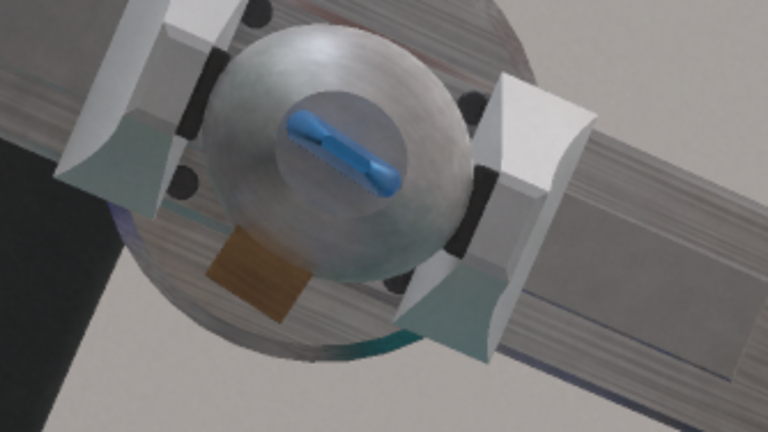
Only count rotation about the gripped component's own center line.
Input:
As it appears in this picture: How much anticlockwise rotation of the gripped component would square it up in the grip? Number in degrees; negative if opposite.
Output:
10
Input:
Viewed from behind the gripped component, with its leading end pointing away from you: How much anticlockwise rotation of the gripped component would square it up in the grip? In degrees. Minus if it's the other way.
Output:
-10
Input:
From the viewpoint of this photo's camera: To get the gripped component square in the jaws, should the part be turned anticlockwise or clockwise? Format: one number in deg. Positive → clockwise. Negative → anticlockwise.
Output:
-10
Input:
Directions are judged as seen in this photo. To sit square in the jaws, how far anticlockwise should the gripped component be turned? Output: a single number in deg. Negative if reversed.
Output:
10
